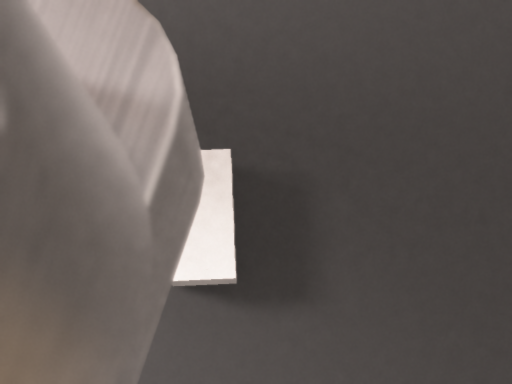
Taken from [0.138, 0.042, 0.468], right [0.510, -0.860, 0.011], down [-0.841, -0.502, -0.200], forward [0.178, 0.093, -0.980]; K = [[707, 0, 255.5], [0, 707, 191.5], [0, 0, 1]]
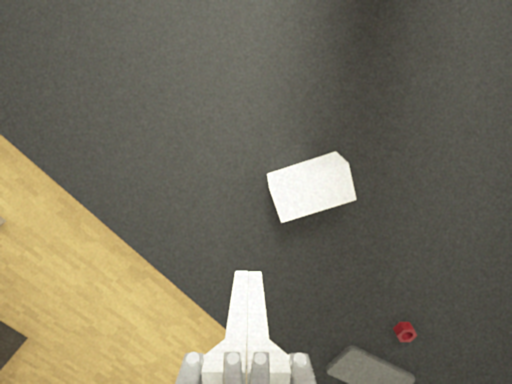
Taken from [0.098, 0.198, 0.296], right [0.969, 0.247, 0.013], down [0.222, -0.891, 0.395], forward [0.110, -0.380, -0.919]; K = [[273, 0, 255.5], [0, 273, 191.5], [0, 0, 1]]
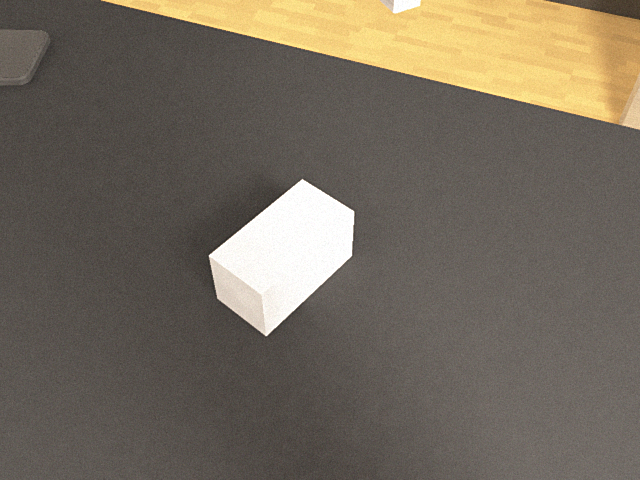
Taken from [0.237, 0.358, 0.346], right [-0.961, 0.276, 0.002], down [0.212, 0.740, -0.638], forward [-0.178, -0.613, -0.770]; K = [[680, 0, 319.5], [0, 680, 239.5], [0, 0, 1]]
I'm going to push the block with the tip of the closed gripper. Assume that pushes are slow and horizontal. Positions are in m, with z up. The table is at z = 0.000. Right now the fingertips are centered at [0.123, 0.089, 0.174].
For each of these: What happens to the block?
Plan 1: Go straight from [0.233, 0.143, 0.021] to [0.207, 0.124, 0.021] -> It slides along with almost no turn.
